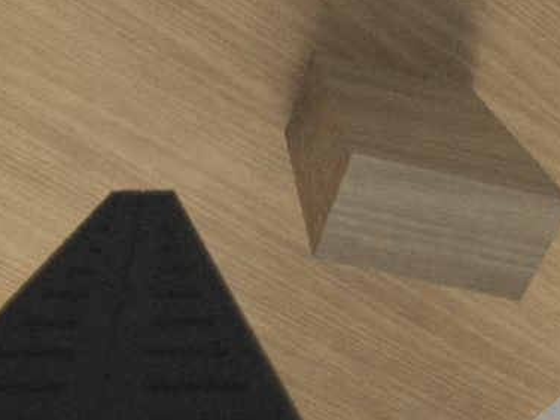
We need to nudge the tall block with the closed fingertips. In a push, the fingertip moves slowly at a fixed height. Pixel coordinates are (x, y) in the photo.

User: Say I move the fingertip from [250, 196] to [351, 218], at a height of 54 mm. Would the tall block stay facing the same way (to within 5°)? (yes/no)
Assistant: no
